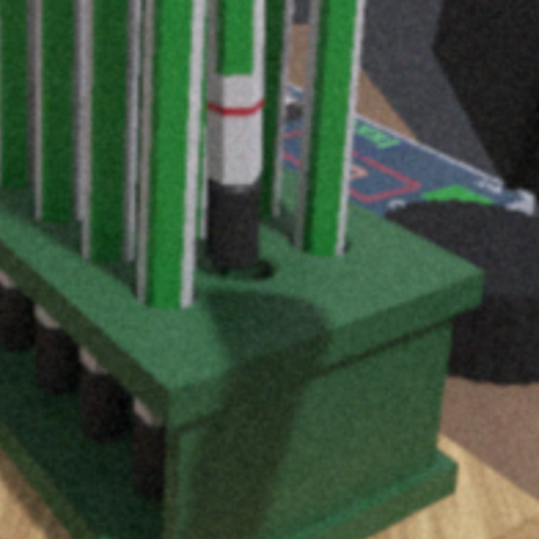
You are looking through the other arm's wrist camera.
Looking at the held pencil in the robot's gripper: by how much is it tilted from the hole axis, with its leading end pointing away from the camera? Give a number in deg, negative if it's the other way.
0

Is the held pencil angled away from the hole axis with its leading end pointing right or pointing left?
right

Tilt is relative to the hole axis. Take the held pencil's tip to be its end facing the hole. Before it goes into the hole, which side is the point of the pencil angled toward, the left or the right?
It's angled toward the right.
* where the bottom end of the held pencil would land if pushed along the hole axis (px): (231, 270)
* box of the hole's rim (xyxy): [216, 250, 274, 278]

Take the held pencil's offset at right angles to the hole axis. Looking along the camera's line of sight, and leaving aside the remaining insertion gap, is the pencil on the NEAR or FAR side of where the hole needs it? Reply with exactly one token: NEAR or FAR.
NEAR

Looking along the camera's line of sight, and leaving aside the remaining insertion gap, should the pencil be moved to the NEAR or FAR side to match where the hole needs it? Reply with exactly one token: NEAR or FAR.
FAR
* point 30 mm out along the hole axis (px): (255, 82)
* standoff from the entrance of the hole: 1.8 mm
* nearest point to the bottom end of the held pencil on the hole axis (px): (245, 253)
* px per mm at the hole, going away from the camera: 3.1
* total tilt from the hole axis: 2°
